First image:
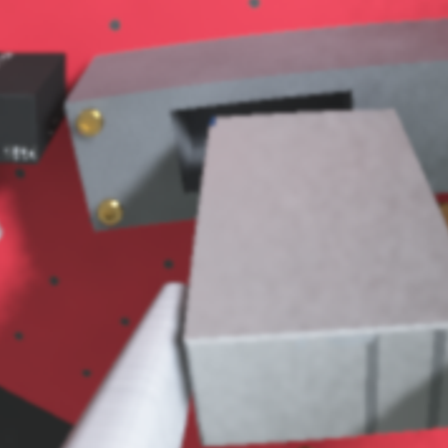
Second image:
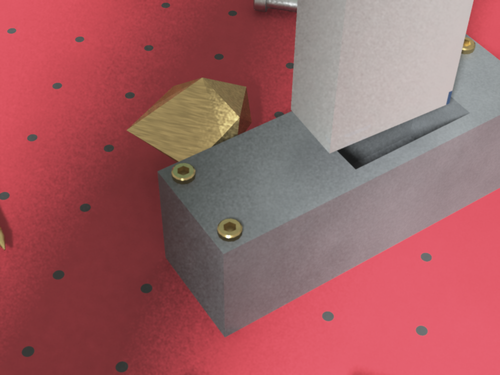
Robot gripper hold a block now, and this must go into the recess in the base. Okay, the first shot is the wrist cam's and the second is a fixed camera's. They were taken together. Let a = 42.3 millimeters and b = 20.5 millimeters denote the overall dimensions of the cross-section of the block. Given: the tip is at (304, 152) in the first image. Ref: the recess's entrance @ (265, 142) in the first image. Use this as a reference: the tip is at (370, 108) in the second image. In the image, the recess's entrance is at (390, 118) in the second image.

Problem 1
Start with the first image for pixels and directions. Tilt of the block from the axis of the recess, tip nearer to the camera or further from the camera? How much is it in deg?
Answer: 0.0°

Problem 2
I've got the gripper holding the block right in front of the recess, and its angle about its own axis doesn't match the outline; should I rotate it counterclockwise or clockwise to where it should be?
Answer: Rotate it 3.2° counterclockwise.

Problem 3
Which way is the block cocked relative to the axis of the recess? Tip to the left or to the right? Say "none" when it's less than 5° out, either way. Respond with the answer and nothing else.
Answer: none

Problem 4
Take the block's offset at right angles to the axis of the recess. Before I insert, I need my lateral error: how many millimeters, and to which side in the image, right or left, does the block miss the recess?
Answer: 9.1 mm, right

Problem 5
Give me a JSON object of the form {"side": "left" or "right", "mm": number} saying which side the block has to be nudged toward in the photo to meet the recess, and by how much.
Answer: {"side": "left", "mm": 9.1}
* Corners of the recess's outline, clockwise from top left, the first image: (169, 110), (352, 89), (357, 174), (183, 193)
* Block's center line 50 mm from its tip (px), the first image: (320, 264)
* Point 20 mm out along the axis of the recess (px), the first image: (266, 177)
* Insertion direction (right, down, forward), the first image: [-0.10, -0.55, 0.83]
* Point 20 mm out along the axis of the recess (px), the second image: (399, 67)
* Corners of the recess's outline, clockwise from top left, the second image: (310, 123), (422, 72), (470, 113), (355, 169)
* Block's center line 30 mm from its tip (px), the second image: (382, 26)
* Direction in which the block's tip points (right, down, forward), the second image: [-0.02, 0.67, 0.74]
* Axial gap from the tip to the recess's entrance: 0.88 cm
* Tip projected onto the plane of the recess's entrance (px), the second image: (367, 129)
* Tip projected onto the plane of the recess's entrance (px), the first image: (302, 138)

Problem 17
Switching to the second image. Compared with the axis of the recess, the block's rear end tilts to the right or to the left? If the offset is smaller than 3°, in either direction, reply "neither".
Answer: neither
